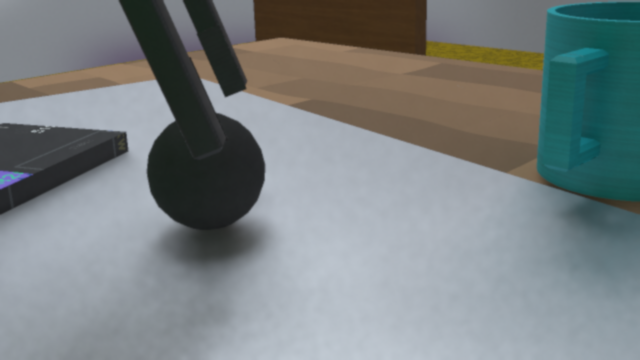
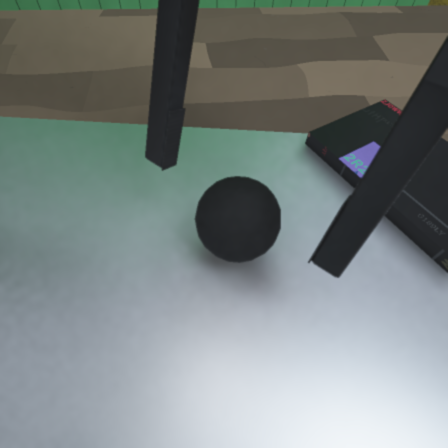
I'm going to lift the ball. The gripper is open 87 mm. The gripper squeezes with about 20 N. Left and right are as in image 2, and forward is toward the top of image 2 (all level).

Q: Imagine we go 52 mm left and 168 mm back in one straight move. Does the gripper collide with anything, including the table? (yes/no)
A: yes
